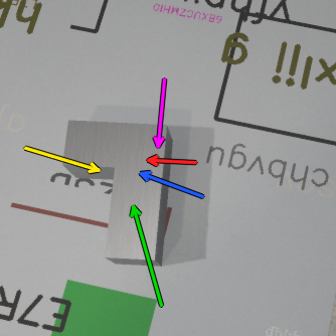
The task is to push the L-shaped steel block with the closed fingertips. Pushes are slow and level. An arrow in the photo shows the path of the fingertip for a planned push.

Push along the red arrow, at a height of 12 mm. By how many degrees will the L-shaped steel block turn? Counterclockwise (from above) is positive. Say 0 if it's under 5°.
12

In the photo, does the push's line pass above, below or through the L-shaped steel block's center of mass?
Above it

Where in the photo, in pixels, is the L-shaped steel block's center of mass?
[128, 183]

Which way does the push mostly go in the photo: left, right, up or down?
left

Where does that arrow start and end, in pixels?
From [195, 162] to [148, 160]
